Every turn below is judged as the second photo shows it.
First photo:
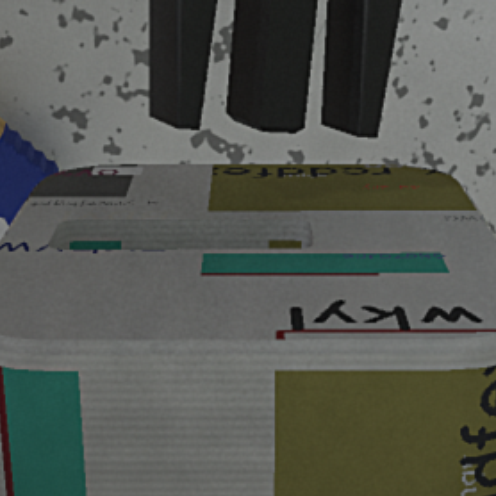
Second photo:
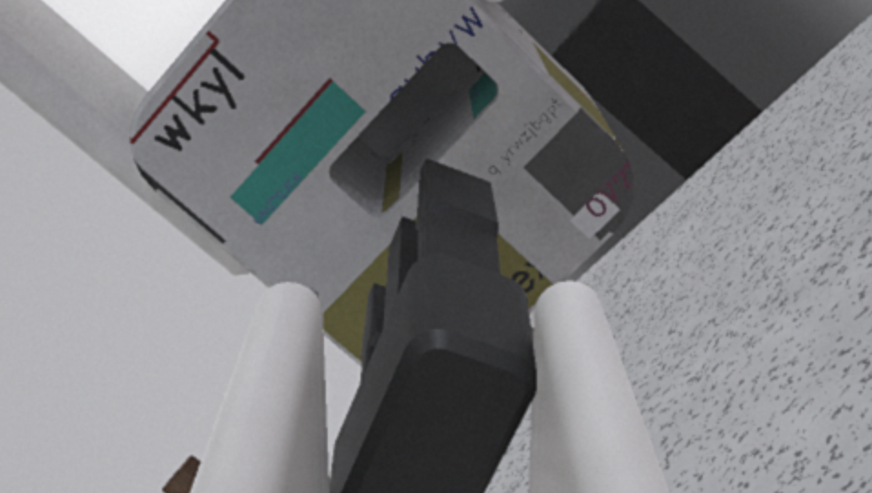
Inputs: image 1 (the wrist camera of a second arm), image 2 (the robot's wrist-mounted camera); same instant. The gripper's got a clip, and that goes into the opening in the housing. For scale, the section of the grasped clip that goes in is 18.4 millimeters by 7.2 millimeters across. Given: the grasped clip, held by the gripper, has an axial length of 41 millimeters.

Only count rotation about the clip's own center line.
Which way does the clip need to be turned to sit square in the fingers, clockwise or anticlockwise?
anticlockwise
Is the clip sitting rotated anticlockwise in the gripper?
no
